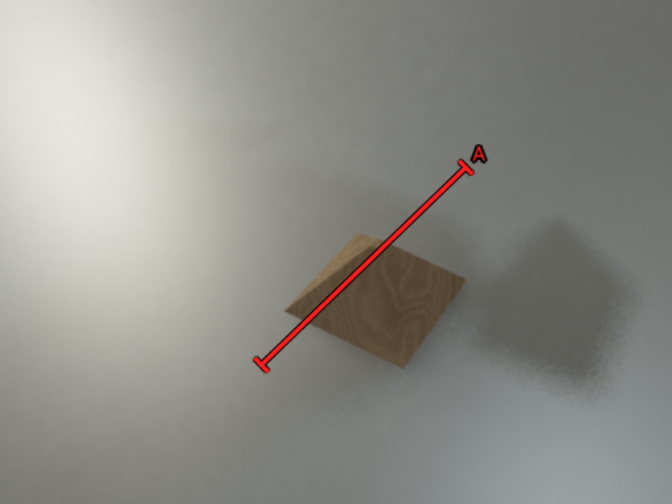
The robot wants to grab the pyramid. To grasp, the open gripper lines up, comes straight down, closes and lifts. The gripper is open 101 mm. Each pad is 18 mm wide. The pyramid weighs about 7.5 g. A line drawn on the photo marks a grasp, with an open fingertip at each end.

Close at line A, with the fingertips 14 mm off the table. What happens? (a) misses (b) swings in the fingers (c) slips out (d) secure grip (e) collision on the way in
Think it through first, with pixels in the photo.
Open fingertips: [261, 364] and [465, 167]
Way in: clear.
The fingers overlap it by 7 mm from their tips.
They meet a corner or a slope.
That's too steep for friction to hold.
Answer: c
